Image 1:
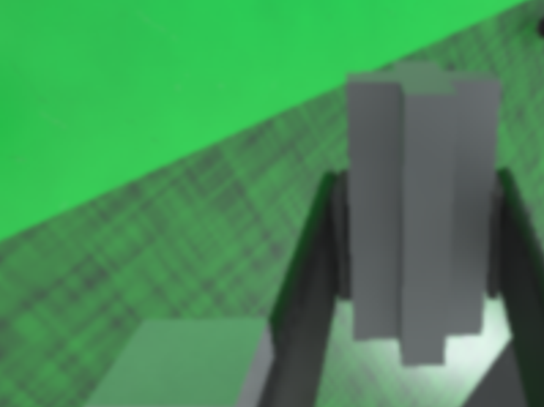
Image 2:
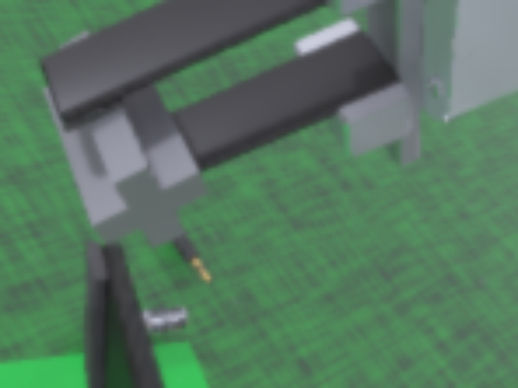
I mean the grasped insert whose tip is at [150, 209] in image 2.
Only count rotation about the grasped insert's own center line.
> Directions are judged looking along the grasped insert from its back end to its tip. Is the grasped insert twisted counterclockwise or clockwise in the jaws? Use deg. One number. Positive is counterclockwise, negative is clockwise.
-6
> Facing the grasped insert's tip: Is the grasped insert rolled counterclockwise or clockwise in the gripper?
Counterclockwise
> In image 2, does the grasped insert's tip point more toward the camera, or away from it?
Toward
